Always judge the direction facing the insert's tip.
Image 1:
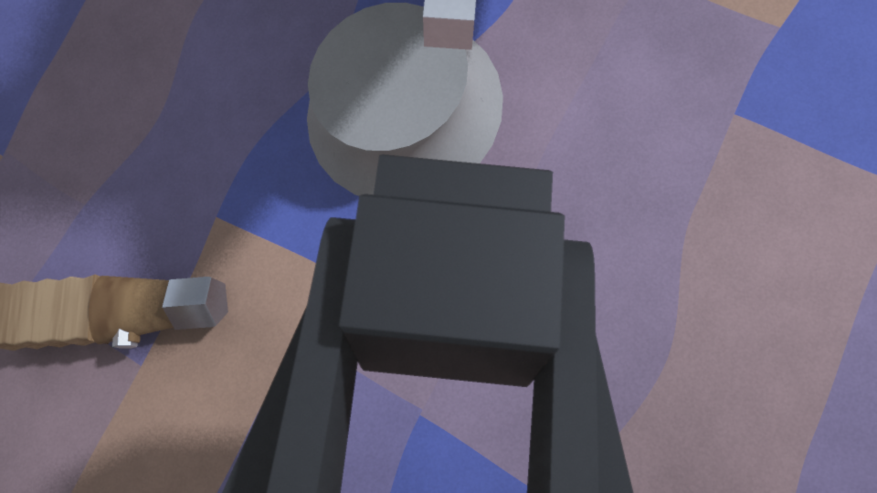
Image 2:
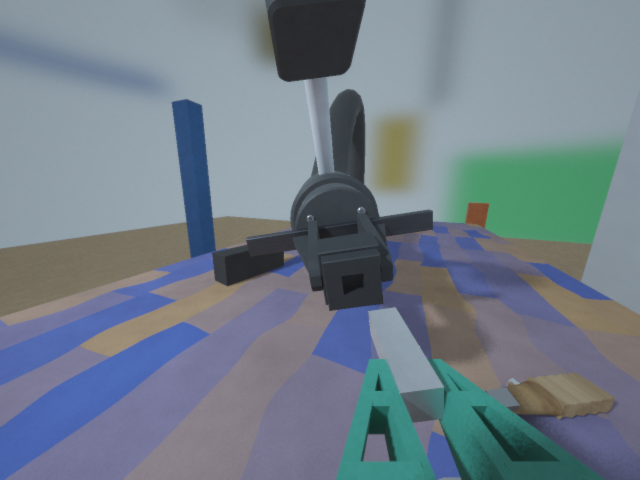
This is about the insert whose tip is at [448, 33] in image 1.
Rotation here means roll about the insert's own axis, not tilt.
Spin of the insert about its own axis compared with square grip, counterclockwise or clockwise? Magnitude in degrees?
9° clockwise
